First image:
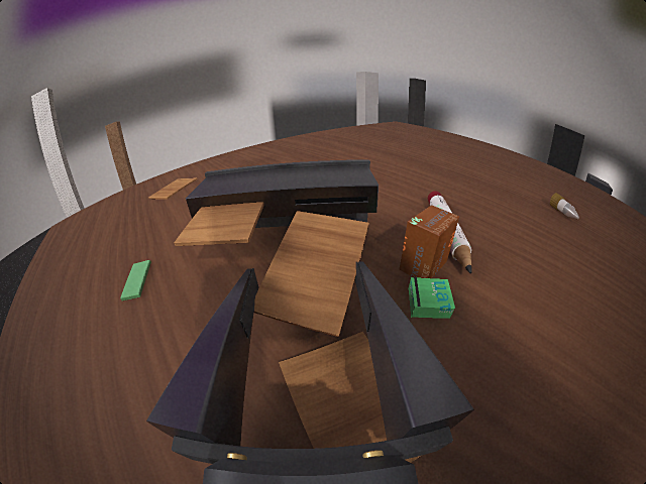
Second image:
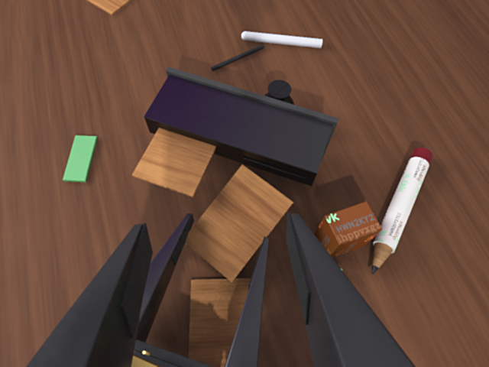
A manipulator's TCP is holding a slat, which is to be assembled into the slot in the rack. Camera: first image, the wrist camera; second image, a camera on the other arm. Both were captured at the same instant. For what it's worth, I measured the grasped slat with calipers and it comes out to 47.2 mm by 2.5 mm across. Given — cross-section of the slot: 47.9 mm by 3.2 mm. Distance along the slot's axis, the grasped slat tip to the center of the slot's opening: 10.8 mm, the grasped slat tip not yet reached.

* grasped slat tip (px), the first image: (331,217)
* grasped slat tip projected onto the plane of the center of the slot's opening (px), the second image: (272,171)
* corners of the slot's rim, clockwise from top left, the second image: (243,155), (305,176), (304,178), (243,157)
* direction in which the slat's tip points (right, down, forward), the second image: [0.62, -0.78, 0.08]
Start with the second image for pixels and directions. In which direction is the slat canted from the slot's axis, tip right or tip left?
right
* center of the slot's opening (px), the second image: (273,166)
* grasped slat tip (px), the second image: (267,183)
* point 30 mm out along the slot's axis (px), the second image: (260,202)
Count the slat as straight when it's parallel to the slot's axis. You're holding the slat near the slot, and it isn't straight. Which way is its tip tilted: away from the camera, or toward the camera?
toward
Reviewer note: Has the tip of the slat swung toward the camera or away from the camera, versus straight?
The tip has swung 19.4° toward the camera.
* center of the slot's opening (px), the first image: (331,200)
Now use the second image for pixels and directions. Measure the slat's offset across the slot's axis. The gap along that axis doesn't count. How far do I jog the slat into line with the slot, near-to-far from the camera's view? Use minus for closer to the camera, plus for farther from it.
-6.9 mm
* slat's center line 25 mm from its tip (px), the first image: (320,248)
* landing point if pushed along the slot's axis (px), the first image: (331,209)
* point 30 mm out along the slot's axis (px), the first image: (334,223)
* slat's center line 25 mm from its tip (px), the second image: (246,209)
